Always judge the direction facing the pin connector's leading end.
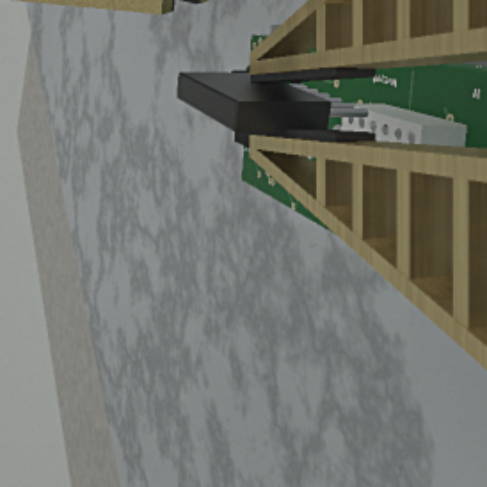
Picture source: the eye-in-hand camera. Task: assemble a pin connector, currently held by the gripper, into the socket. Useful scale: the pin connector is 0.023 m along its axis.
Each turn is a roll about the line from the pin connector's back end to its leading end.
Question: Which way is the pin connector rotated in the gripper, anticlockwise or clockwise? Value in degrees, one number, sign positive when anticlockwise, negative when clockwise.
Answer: 13
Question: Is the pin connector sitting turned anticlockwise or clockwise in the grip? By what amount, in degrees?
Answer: Anticlockwise, 13°
